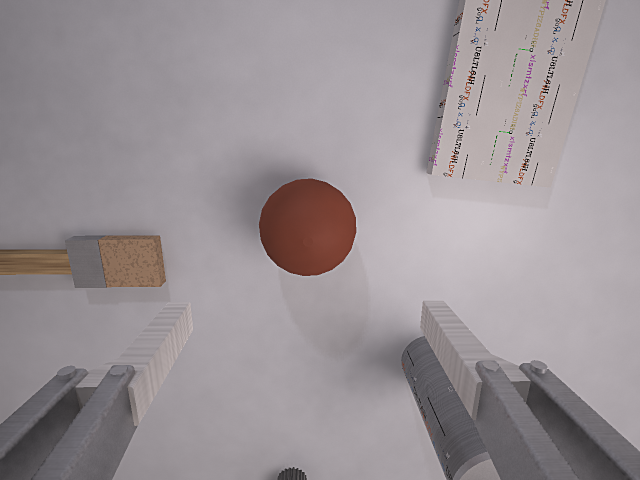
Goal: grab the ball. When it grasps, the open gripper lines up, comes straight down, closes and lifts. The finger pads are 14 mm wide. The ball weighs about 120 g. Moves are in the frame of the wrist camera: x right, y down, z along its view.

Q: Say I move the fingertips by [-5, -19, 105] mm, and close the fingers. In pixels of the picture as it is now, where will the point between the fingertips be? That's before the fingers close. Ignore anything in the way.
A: [306, 259]

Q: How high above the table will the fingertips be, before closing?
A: 51 mm

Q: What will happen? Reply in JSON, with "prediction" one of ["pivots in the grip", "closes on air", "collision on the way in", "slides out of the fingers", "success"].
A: {"prediction": "slides out of the fingers"}
